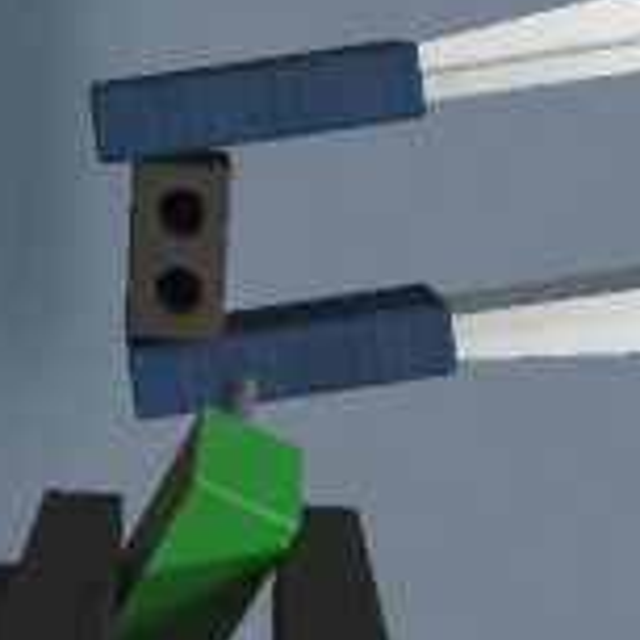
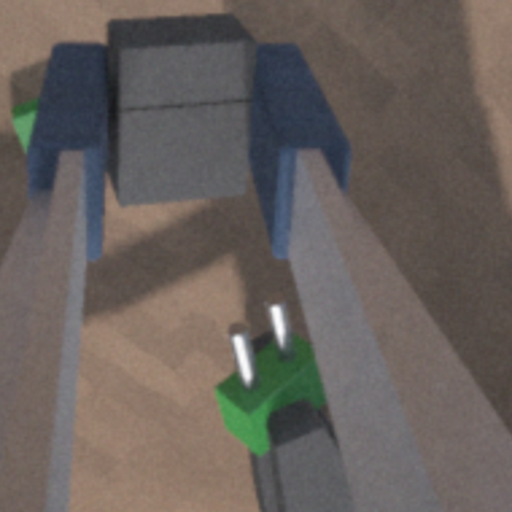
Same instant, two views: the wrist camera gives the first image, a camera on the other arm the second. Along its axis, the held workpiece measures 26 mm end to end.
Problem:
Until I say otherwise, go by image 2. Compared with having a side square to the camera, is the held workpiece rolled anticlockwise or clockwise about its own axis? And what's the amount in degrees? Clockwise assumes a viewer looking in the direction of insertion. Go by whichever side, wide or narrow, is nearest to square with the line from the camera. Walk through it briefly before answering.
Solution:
Across its tip, its midline runs from (229, 334) to (282, 294)
Square to the camera, that would run from (221, 322) to (291, 306)
So it's rolled about 32° clockwise
Answer: clockwise, 32 degrees

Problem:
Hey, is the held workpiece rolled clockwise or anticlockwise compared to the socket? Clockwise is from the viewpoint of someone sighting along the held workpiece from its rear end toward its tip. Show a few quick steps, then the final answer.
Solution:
Across its tip, its midline runs from (229, 334) to (282, 294)
Matched to the socket, that would run from (222, 326) to (289, 302)
So it's rolled about 24° clockwise
Answer: clockwise

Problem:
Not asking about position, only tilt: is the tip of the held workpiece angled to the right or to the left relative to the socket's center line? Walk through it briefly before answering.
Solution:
Tip at (256, 314)
20 mm back along its center line: (274, 392)
If it were straight, that would be at (245, 405)
The difference has a component of 28.3 px to the right
At about 5.93 px/mm, that's 28.3 / 5.93 = 4.8 mm
Its rear end leans asin(4.8 / 20) = 14° that way, so its tip points to the left
Answer: left

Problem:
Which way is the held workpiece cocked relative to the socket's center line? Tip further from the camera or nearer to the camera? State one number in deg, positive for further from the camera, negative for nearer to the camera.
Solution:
-8

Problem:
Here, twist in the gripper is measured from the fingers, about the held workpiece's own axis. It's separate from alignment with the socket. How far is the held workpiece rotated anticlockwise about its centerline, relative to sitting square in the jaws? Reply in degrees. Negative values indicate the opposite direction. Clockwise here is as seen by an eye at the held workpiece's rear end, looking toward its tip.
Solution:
-23
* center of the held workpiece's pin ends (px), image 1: (219, 426)
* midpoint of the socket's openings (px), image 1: (177, 253)
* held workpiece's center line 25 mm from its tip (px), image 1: (198, 577)
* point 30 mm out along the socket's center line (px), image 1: (173, 297)
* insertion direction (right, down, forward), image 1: [0.01, -0.12, 0.99]
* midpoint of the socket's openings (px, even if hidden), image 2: (174, 184)
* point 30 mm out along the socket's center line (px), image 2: (167, 344)
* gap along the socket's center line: 22.2 mm
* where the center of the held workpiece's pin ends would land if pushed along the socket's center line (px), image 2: (269, 192)
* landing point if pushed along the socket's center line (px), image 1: (217, 378)

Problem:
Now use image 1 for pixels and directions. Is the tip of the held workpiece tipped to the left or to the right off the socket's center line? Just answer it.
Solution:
right
